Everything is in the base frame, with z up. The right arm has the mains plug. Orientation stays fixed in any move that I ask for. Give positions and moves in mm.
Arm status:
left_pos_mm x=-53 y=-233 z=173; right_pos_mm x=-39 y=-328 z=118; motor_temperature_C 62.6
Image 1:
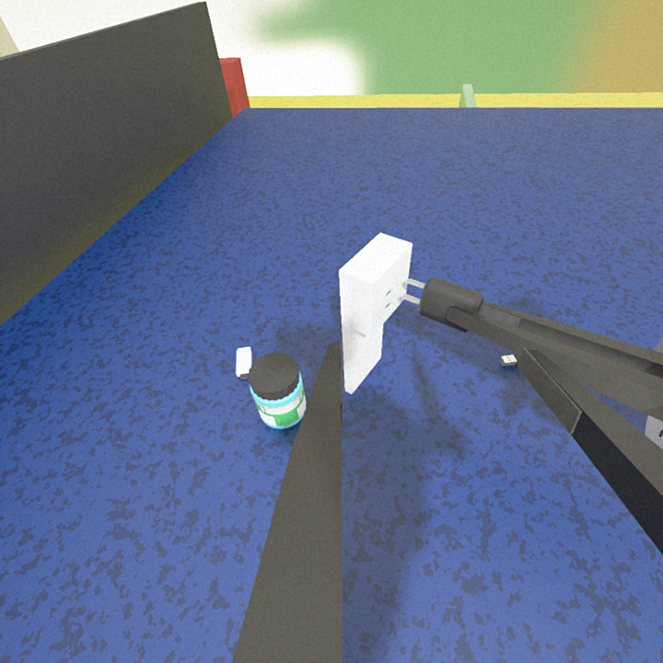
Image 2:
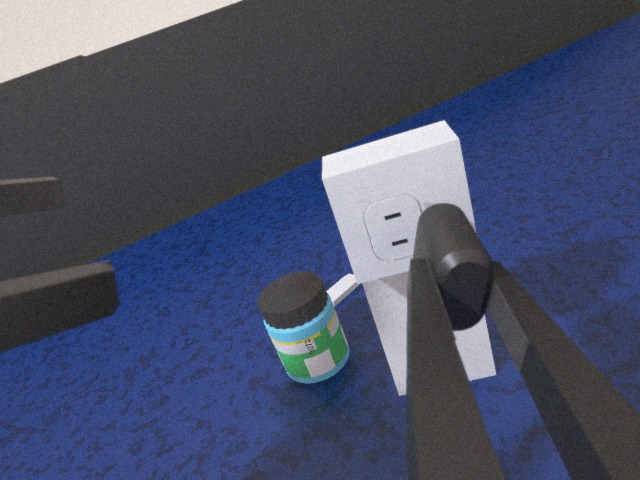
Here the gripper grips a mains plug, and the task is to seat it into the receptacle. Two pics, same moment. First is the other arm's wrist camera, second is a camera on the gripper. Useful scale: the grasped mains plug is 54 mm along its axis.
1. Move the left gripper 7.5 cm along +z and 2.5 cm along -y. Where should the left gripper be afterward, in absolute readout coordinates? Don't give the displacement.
x=-53 y=-258 z=248
